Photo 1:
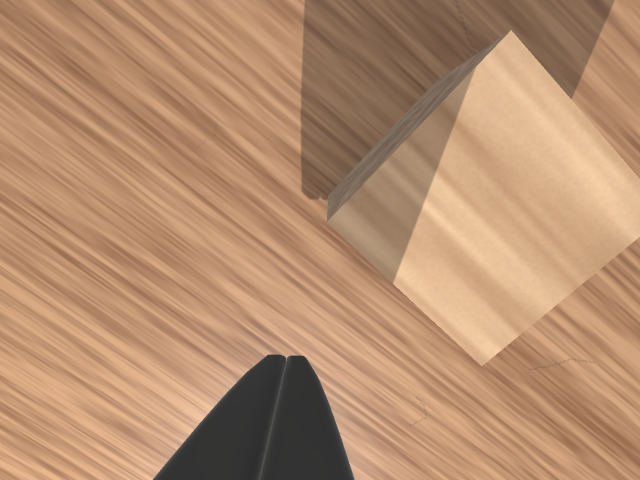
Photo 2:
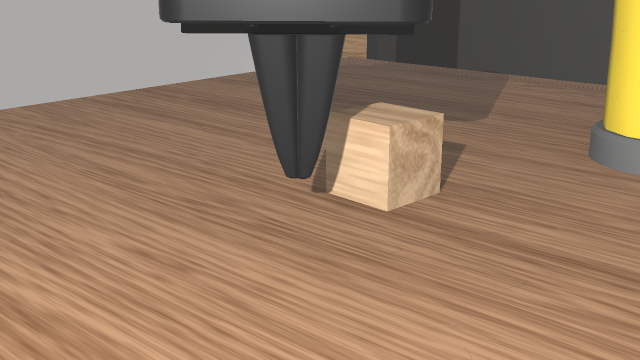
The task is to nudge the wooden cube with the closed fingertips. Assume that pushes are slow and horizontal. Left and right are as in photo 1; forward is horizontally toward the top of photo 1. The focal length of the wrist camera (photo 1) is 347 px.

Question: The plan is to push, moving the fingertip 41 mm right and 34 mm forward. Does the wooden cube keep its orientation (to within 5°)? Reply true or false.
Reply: false
